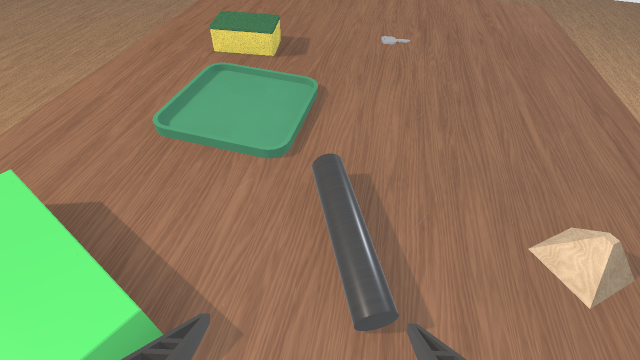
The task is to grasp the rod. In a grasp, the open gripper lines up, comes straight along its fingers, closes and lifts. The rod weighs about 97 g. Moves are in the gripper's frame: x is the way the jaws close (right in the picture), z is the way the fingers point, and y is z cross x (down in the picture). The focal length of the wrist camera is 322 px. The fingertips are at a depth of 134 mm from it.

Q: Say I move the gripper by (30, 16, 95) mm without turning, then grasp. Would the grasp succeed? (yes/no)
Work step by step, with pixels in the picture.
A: Open fingertips: (296, 269) and (410, 275)
Their height above the table: 17 mm
Way in: clear.
The fingers overlap it by 23 mm from their tips.
Width at the pads: 30 mm
Once gripped, the pads press on it about 15° from head-on.
Weight: about 97 g
Center of mass: (347, 228)
The pads can hold that.
Answer: yes

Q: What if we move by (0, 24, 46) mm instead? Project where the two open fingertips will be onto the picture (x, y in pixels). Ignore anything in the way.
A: (236, 315) and (381, 322)

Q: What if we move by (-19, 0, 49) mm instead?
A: (205, 270) and (350, 277)

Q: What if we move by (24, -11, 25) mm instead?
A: (277, 272) and (445, 280)

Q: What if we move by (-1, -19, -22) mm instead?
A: (186, 298) and (426, 310)

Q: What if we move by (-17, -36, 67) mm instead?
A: (219, 202) and (354, 209)

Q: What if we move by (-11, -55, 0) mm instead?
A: (185, 185) and (391, 195)
